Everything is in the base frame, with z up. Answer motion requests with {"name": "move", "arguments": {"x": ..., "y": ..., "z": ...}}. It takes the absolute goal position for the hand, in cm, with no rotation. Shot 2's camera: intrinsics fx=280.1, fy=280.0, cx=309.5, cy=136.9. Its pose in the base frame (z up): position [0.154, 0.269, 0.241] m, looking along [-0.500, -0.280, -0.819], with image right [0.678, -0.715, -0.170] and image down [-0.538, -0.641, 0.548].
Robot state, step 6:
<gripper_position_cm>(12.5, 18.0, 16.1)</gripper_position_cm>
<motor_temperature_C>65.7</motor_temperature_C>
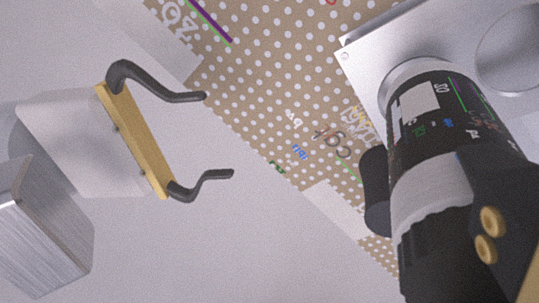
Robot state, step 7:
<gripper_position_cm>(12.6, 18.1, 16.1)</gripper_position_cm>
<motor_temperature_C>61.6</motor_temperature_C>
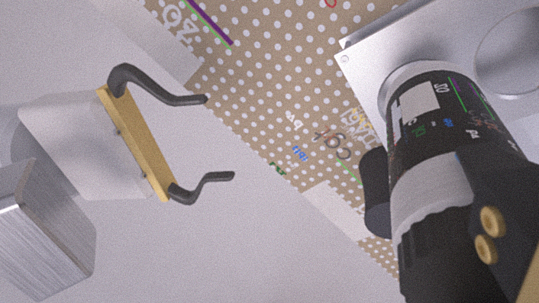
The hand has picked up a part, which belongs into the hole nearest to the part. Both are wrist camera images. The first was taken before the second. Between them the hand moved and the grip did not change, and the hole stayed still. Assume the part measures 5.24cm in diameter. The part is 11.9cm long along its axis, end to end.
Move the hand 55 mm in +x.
{"name": "move", "arguments": {"x": 18.1, "y": 18.1, "z": 16.1}}
